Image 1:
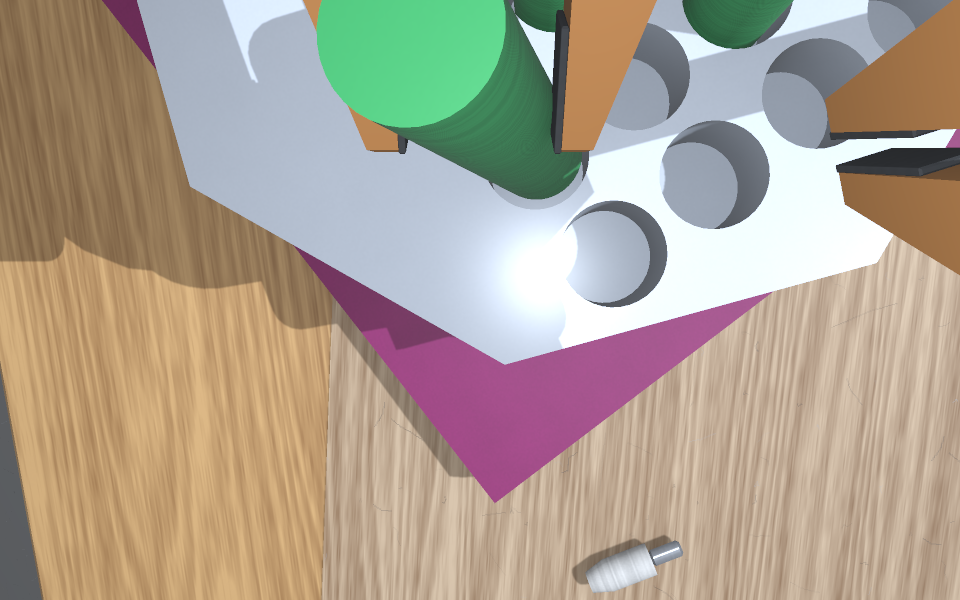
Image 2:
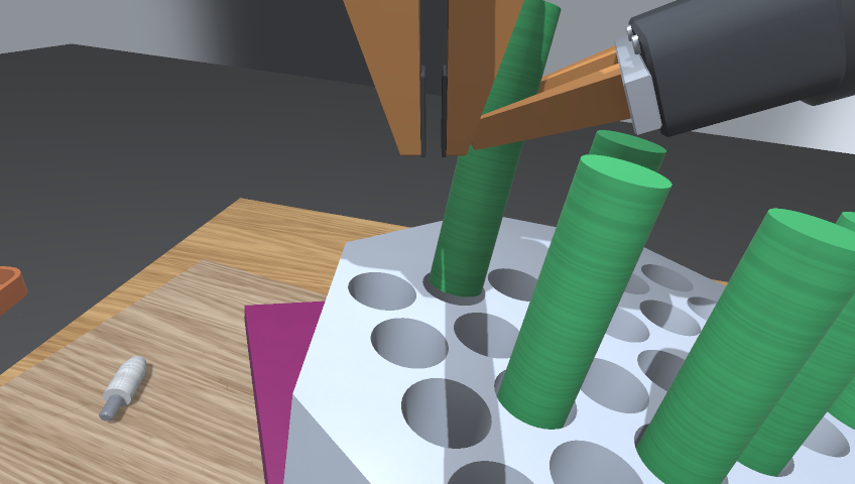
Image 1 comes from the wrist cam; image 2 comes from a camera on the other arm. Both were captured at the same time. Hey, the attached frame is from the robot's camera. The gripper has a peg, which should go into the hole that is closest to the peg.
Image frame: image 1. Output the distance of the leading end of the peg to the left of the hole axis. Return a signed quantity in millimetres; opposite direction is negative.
-0.3
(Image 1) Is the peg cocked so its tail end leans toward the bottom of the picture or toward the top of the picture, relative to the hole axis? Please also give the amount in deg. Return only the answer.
1 degree down
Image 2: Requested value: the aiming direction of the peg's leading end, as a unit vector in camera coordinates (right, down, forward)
[-0.22, 0.92, 0.33]
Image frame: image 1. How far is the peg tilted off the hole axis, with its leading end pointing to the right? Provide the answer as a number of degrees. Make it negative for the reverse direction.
7
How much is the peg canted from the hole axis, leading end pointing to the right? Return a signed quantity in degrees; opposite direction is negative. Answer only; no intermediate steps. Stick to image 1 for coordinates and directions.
7
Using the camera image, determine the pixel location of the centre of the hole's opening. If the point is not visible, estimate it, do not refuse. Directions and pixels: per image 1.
(535, 156)
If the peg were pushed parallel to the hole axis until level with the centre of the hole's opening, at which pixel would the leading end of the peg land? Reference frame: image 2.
(454, 287)
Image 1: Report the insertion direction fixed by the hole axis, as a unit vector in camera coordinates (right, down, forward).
[0.08, -0.03, 1.00]
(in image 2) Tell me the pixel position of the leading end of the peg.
(455, 284)
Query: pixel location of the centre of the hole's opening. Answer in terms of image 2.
(454, 287)
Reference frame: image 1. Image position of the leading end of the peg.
(536, 154)
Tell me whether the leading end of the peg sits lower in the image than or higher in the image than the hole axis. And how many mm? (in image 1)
0.2 mm higher
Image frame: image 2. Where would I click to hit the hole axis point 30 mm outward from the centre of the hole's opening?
(472, 217)
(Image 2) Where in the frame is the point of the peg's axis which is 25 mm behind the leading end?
(471, 223)
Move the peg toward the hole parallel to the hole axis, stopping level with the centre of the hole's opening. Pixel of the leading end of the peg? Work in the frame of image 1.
(537, 155)
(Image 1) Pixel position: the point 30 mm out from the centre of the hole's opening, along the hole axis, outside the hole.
(533, 133)
